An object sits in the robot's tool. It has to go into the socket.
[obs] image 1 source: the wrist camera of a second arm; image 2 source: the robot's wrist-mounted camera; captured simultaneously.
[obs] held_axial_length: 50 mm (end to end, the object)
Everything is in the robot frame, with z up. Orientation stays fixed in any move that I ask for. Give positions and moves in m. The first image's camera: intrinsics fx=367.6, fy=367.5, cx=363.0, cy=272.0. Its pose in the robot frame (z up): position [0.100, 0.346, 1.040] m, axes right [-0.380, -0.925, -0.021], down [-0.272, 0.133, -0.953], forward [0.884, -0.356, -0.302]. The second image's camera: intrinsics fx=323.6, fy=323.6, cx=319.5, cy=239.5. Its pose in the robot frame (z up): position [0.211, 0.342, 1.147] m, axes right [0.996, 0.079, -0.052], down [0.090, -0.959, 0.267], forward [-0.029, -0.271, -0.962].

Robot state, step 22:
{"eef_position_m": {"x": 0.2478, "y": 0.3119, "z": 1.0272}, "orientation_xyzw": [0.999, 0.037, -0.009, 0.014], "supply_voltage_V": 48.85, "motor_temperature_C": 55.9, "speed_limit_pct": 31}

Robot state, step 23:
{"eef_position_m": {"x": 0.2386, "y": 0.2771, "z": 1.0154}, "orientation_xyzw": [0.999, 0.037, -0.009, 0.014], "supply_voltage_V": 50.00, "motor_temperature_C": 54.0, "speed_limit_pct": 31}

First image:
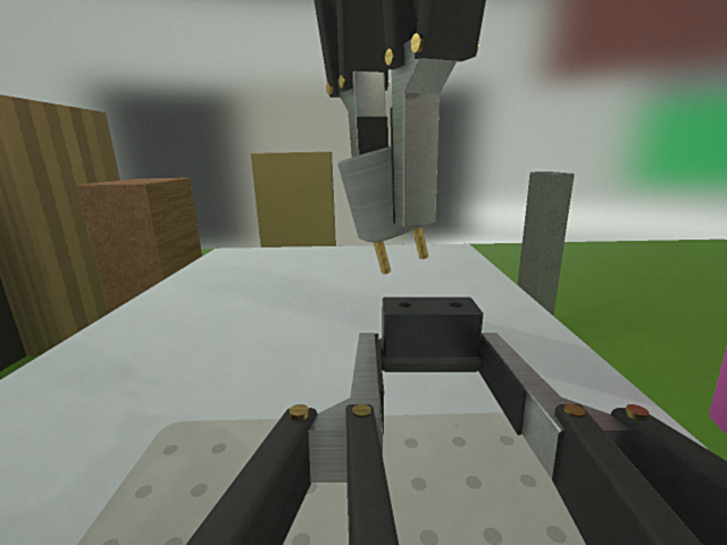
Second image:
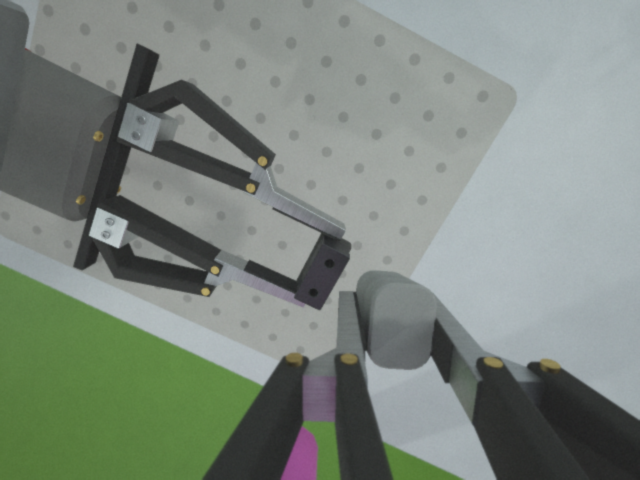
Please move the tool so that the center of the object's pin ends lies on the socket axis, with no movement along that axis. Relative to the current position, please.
{"x": -0.0268, "y": 0.0038, "z": 0.0000}

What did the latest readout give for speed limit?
31%

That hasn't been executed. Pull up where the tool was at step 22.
{"x": 0.2478, "y": 0.3119, "z": 1.0272}
